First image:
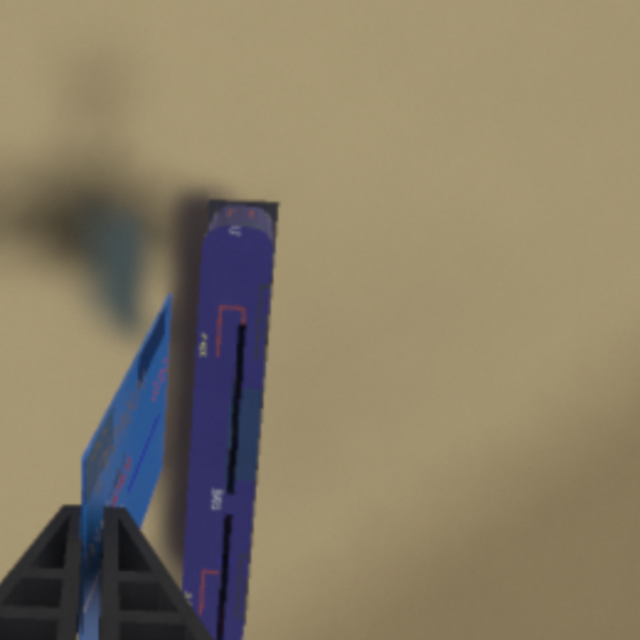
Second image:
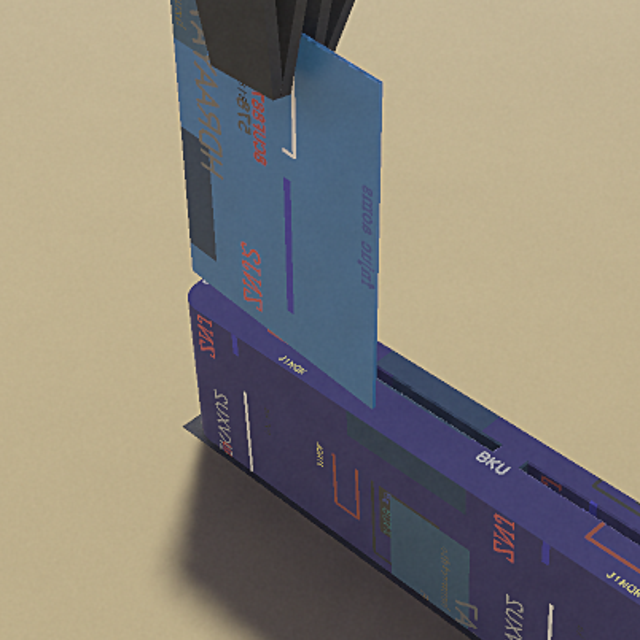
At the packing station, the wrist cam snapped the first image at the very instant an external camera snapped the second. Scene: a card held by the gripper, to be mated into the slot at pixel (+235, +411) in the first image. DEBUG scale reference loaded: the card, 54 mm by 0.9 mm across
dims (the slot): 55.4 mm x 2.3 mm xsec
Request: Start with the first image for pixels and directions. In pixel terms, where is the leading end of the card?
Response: (165, 383)
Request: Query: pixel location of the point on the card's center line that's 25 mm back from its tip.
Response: (147, 426)
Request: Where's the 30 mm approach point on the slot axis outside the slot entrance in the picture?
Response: (231, 453)
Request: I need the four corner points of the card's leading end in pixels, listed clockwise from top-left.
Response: (168, 298), (171, 298), (162, 462), (159, 462)
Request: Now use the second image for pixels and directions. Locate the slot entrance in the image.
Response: (395, 383)
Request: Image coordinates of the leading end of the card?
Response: (279, 336)
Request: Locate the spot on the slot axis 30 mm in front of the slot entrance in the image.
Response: (393, 277)
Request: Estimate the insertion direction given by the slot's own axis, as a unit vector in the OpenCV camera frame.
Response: [0.12, 0.79, 0.59]
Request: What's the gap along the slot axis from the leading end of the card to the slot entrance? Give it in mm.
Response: 18.4 mm
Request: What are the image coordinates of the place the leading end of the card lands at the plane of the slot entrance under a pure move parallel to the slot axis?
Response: (284, 399)
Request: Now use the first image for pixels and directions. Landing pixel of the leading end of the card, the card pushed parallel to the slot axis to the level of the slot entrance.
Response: (172, 362)
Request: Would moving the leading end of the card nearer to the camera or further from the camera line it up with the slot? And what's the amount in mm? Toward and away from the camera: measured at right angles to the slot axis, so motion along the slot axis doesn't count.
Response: 10.9 mm further
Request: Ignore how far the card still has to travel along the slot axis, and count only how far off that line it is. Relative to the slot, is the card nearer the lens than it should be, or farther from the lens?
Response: Nearer
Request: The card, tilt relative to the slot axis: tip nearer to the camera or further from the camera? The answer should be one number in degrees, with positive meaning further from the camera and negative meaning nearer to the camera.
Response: -6.1
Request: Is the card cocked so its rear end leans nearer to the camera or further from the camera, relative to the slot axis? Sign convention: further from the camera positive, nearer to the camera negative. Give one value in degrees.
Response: 6.1
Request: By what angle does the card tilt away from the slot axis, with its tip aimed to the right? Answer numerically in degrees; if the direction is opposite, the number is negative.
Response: 2.4
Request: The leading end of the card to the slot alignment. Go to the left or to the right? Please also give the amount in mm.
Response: 21.6 mm right
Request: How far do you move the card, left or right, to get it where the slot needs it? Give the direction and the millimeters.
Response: 21.6 mm right
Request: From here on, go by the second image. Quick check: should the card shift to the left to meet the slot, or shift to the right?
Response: It should shift to the right.
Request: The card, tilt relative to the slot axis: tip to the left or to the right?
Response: left
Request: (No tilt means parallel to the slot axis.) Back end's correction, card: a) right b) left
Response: b
